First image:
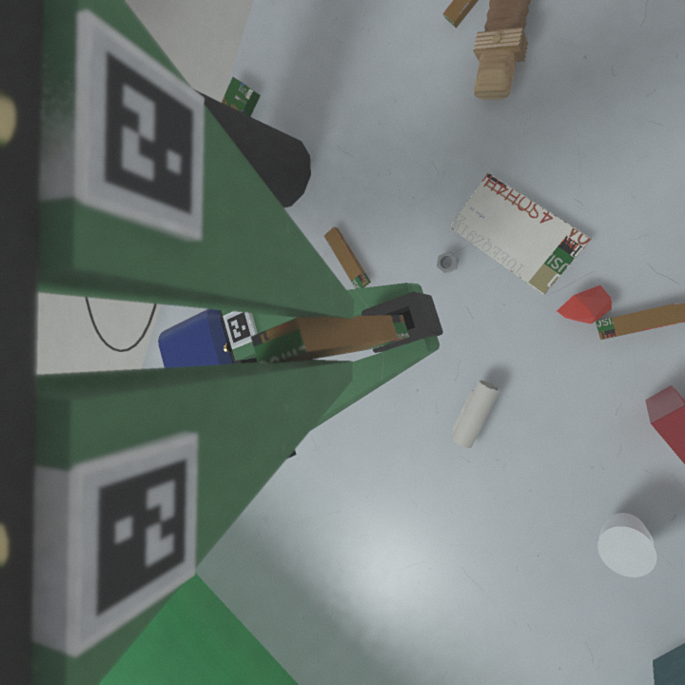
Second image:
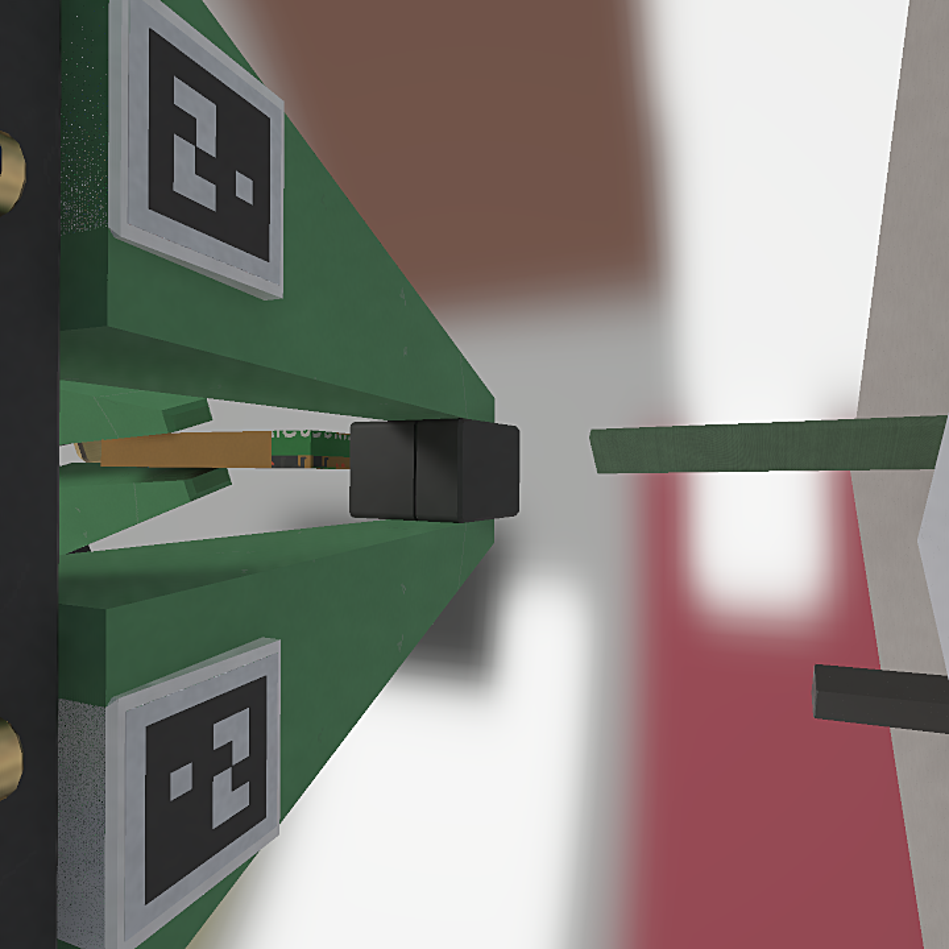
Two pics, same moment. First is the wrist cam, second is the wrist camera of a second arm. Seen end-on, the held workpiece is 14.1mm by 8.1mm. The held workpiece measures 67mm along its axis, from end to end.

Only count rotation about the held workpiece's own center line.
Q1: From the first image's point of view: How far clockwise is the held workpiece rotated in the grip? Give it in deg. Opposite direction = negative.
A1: -19

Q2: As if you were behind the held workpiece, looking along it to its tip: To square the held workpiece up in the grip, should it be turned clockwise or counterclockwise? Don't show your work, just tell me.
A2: clockwise
